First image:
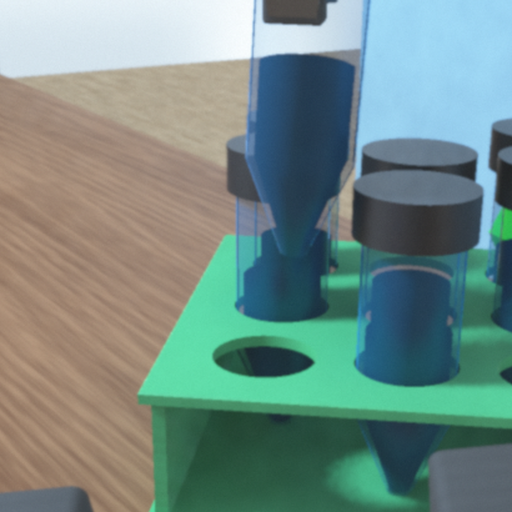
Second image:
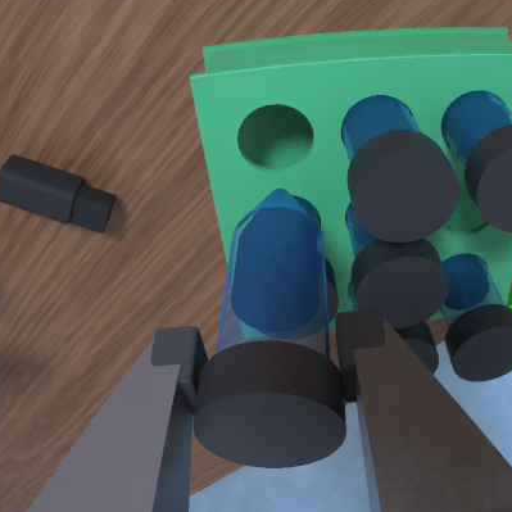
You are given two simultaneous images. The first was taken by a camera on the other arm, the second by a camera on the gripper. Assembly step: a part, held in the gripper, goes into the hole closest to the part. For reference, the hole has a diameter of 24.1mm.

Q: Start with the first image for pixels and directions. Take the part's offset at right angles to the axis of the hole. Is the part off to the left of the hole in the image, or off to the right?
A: It's off to the right.
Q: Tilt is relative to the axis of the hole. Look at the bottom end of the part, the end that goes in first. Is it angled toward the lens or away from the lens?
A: away
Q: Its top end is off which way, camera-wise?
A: Toward the camera.
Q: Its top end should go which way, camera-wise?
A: Away from the camera.
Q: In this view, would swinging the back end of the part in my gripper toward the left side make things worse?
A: No
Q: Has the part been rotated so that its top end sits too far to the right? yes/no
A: yes
